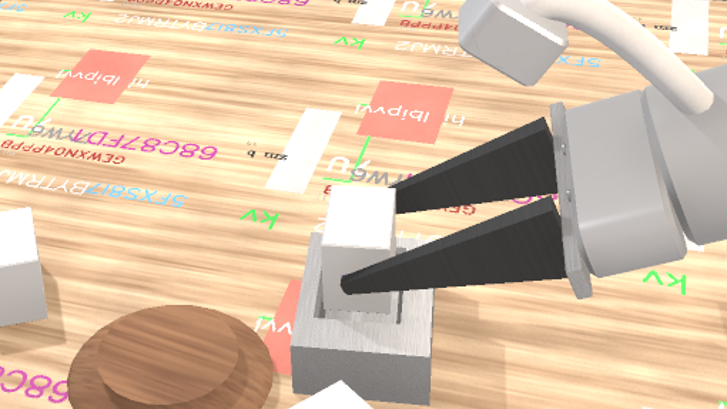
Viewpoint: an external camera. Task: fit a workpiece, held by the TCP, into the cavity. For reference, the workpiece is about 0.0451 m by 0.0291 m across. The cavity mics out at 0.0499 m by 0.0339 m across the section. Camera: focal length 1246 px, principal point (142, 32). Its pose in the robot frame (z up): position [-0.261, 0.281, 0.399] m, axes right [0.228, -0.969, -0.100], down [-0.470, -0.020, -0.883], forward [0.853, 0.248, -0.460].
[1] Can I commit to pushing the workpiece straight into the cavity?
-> Yes. It's lined up and straight, so guide it straight in.

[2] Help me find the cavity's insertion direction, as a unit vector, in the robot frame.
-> [0.00, 0.00, -1.00]

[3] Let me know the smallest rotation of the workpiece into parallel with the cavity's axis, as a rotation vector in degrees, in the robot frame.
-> [0, 0, 0]

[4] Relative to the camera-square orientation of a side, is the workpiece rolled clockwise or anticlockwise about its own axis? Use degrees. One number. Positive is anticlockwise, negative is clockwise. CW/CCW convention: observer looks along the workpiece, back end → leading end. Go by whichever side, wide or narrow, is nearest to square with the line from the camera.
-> -5

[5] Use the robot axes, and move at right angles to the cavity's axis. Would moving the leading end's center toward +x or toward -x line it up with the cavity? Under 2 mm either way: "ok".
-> ok
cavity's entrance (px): (361, 281)
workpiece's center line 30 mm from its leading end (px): (359, 226)
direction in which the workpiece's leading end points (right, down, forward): [0.10, 0.88, 0.46]
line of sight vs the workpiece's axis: 51°
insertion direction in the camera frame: [0.10, 0.88, 0.46]
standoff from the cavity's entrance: 0.1 cm
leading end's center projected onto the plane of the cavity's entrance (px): (360, 282)
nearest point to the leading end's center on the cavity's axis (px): (361, 279)
